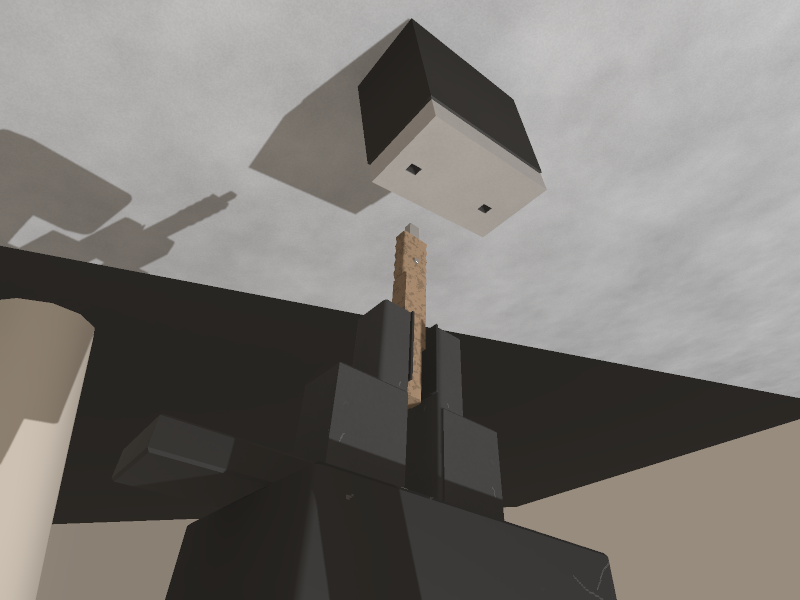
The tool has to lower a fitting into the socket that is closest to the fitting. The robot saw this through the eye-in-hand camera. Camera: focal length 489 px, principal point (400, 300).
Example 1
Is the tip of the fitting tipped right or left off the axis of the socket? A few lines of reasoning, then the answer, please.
Tip at (412, 227)
30 mm back along its center line: (409, 296)
If it were straight, that would be at (425, 303)
The difference has a component of 14.6 px left
At about 3.36 px/mm, that's 14.6 / 3.36 = 4.3 mm
Its rear end leans asin(4.3 / 30) = 8° that way, so its tip points right
So: right
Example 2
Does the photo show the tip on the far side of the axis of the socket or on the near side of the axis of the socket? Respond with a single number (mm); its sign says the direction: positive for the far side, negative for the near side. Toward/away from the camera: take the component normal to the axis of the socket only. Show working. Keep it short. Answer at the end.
Tip at (412, 227), socket at (413, 169)
Gap along the axis ≈ 22.6 mm
Pushed straight in, it lands at (403, 179)
Its miss has a component of 7.3 px to the far side
Scale that way ≈ 2.08 px/mm
Offset = 7.3 / 2.08 = 3.5 mm
So: 3.5
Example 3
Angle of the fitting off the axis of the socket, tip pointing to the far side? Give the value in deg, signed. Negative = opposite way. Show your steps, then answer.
Tip at (412, 227)
30 mm back along its center line: (409, 296)
If it were straight, that would be at (425, 303)
The difference has a component of 8.1 px to the near side
At about 1.74 px/mm, that's 8.1 / 1.74 = 4.7 mm
Its rear end leans asin(4.7 / 30) = 9° that way, so its tip points to the far side
So: 9
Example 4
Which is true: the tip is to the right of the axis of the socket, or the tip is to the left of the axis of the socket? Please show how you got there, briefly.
Tip at (412, 227), socket at (413, 169)
Gap along the axis ≈ 22.6 mm
Pushed straight in, it lands at (403, 179)
Its miss has a component of 11.8 px left
Scale that way ≈ 2.83 px/mm
Offset = 11.8 / 2.83 = 4.2 mm
So: left
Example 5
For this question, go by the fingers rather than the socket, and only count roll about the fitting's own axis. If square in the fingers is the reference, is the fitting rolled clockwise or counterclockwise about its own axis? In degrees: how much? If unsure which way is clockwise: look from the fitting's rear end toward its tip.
Unclear from this view: somewhere between 14° clockwise and 15° counterclockwise. A closer look or another angle would help.
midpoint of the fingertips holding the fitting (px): (410, 327)
